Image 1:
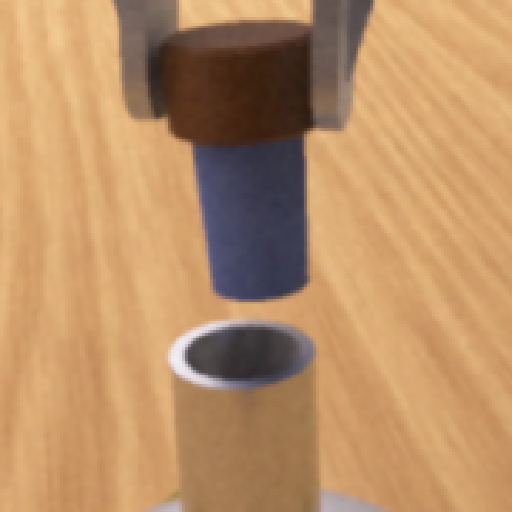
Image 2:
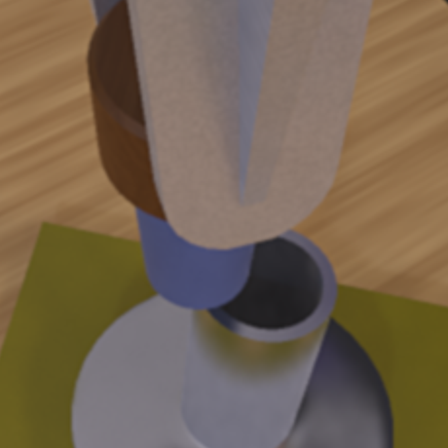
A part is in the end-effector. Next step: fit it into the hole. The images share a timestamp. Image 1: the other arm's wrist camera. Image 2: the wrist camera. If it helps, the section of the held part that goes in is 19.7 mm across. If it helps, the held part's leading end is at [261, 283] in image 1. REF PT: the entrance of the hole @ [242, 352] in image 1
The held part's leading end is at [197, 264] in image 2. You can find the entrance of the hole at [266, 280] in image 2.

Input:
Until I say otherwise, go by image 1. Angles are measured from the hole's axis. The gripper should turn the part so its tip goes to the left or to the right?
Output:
So the tip goes to the left.
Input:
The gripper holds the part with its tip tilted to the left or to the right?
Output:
The tip is tilted to the right.
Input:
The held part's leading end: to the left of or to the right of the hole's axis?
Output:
right
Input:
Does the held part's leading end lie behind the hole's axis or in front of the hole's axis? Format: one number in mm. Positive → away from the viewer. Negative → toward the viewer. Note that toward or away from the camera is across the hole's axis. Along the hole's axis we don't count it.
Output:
12
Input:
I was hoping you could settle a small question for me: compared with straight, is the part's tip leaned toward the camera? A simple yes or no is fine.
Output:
Yes
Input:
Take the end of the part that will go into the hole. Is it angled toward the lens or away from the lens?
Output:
Toward the lens
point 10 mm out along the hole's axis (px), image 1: [239, 299]
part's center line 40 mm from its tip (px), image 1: [241, 65]
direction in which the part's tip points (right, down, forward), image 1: [0.08, 0.97, 0.25]
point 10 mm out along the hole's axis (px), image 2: [274, 244]
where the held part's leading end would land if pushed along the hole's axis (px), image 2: [194, 288]
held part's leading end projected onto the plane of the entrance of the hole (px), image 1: [262, 318]
